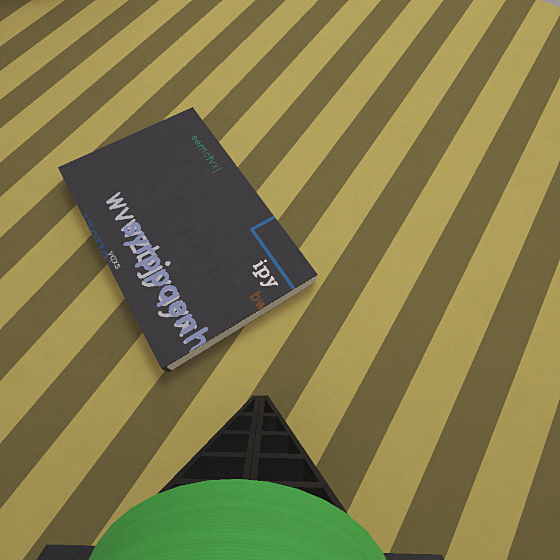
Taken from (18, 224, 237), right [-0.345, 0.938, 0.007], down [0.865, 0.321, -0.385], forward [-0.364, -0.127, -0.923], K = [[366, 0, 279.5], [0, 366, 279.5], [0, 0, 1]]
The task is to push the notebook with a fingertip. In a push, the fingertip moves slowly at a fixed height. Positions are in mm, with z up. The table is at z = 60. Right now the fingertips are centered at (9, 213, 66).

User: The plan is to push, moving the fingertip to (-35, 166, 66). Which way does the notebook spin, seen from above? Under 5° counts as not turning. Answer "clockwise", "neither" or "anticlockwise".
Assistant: neither

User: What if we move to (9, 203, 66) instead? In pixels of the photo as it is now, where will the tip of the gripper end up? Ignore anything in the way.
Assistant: (239, 395)
